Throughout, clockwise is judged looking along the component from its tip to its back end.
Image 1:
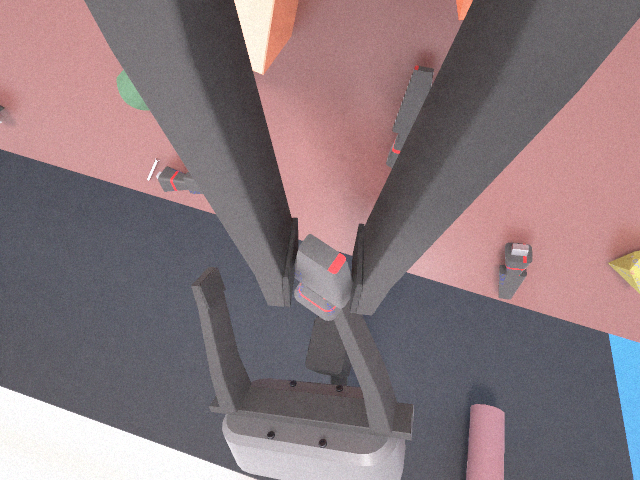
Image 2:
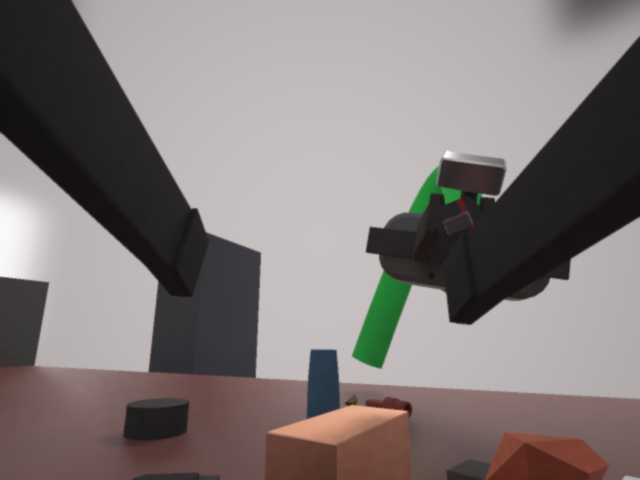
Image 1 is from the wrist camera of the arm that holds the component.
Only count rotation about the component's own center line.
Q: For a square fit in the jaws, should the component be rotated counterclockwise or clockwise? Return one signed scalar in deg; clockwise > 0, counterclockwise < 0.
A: 29
